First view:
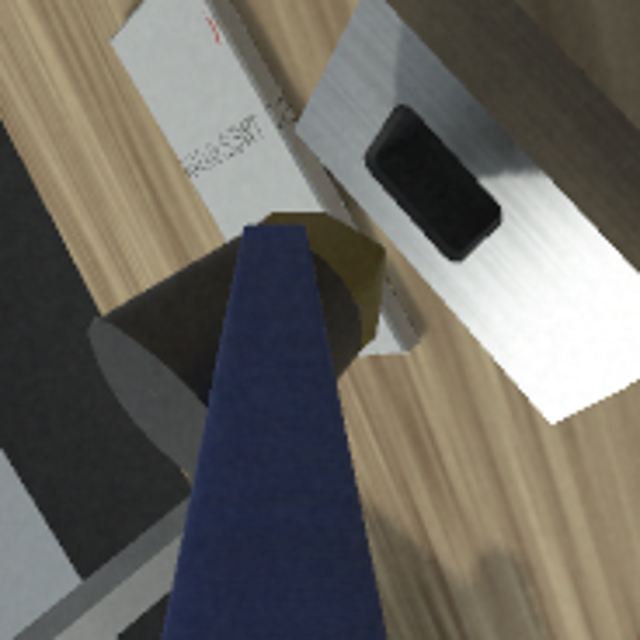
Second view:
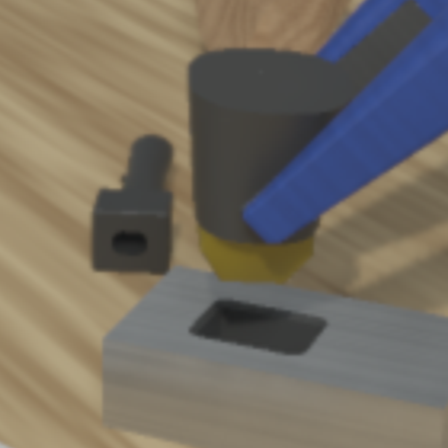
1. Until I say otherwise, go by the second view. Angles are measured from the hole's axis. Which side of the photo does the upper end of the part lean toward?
The right.
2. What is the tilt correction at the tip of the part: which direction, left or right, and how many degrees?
Right, 3°
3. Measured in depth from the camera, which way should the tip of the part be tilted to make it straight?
Toward the camera
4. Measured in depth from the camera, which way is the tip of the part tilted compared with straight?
Away from the camera
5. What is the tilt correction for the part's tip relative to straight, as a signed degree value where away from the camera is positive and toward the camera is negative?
-4°
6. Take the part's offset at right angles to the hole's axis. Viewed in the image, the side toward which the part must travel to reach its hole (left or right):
Right
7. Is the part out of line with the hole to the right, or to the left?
left
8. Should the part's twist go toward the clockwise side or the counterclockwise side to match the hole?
clockwise
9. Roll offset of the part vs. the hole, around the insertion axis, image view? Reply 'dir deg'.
ccw 25
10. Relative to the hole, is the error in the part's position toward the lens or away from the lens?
Toward the lens
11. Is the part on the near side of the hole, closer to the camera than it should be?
Yes
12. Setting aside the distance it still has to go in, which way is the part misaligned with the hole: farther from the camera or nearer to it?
Nearer
